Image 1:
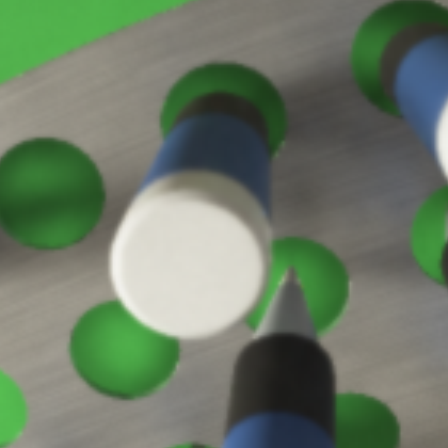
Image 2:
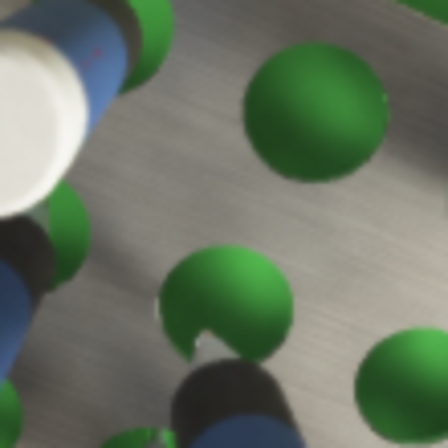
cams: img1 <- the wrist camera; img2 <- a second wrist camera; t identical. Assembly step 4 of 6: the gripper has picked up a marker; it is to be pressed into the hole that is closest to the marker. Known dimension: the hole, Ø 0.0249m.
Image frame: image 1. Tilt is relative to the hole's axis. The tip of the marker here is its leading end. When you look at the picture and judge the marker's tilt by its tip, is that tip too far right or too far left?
The tip is too far right.
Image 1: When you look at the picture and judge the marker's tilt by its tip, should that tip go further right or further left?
The tip should go further left.
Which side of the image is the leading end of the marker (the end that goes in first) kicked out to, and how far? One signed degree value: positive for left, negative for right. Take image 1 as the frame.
-4°
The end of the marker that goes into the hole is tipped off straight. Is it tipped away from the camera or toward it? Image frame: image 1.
toward
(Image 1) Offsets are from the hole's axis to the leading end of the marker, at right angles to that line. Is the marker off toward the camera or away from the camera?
toward the camera
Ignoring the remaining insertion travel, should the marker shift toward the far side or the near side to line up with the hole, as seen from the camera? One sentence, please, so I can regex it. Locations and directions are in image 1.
It should shift toward the far side.
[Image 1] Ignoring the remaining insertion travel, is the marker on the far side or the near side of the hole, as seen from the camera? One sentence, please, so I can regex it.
It is on the near side.
